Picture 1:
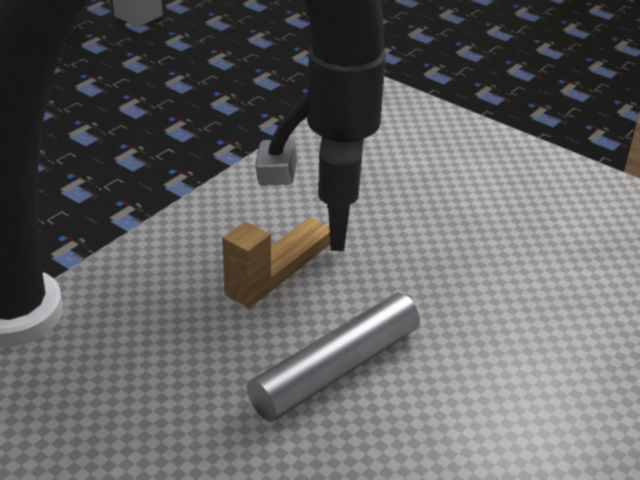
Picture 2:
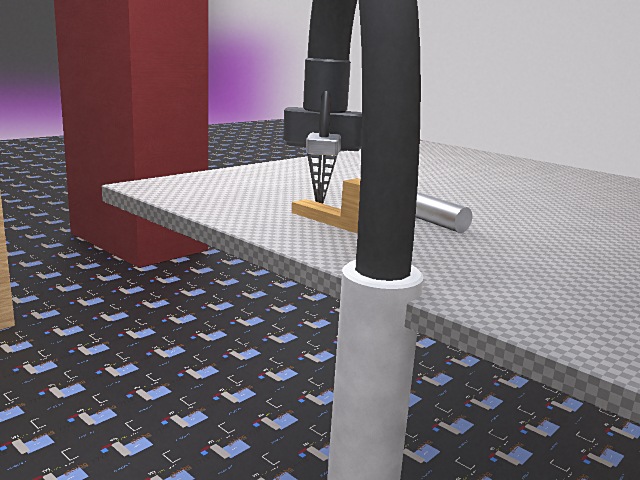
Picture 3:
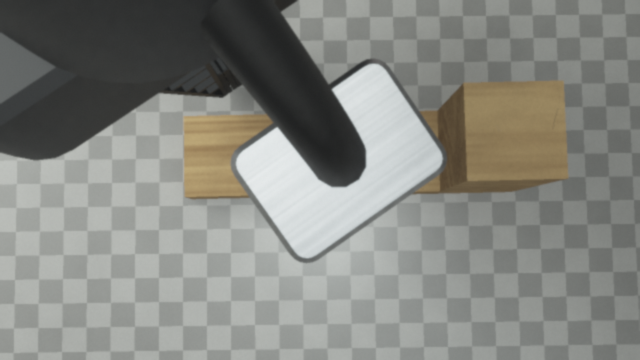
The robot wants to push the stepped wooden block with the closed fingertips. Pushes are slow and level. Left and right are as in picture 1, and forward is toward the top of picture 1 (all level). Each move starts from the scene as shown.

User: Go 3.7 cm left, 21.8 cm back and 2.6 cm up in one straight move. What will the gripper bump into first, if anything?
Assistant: The steel rod

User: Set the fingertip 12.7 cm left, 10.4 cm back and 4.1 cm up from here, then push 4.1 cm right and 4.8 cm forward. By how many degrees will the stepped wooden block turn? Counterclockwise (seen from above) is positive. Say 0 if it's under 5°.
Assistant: 0

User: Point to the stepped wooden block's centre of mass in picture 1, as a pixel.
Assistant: [266, 259]

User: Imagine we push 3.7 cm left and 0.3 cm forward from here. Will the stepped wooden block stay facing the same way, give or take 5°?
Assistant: No.

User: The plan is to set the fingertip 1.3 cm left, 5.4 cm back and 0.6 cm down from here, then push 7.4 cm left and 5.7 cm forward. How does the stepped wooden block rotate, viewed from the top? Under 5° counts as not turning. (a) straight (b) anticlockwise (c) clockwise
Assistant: b

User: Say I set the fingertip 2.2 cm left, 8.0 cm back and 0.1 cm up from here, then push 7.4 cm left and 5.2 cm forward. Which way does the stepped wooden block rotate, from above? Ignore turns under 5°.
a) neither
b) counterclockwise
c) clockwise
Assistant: c

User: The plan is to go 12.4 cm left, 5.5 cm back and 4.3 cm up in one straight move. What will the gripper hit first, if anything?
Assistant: The stepped wooden block

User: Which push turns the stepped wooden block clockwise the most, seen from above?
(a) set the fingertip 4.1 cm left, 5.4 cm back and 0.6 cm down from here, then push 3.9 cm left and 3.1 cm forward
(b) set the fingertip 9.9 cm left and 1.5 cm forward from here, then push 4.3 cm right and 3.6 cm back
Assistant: (b)
